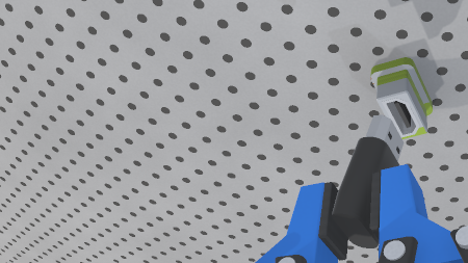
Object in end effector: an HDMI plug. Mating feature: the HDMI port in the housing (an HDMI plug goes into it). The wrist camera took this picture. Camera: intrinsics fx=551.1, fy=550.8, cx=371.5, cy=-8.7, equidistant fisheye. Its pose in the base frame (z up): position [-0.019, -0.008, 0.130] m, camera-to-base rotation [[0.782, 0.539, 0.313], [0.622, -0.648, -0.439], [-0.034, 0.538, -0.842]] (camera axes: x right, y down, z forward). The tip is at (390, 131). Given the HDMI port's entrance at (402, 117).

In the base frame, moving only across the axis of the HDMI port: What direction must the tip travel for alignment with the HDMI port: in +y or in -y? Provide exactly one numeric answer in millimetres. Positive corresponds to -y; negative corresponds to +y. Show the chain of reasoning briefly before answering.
Move right ≈ 3.4 mm, along [0.76, 0.65, 0.00]
Move away from the camera ≈ 8.2 mm, along [0.65, -0.76, 0.00]
y: 3.4 × 0.65 + 8.2 × -0.76 = -4.0 mm
=> 4.0
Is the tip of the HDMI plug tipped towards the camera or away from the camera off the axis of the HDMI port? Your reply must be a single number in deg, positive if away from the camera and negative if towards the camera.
-6
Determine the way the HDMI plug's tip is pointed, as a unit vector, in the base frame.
[0.13, 0.24, -0.96]
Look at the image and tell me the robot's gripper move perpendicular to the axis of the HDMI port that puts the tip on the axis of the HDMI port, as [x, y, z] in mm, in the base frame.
[7.9, -4.0, 0.0]
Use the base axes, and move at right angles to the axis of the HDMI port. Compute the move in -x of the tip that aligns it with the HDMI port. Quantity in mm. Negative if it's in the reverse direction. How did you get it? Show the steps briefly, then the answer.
Move right ≈ 3.4 mm, along [0.76, 0.65, 0.00]
Move away from the camera ≈ 8.2 mm, along [0.65, -0.76, 0.00]
x: 3.4 × 0.76 + 8.2 × 0.65 = 7.9 mm
=> -7.9
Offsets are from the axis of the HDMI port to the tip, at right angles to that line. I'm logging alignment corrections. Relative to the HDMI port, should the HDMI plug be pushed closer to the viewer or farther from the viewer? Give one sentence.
It should be pushed farther from the viewer.
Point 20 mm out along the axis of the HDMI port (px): (403, 168)
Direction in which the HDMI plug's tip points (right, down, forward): [0.28, -0.60, 0.75]
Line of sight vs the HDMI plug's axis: 54 deg
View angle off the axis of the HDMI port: 46 deg
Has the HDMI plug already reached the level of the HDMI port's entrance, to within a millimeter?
No
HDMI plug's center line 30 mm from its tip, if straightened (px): (389, 222)
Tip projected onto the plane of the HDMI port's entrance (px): (391, 97)
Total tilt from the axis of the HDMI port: 16 deg
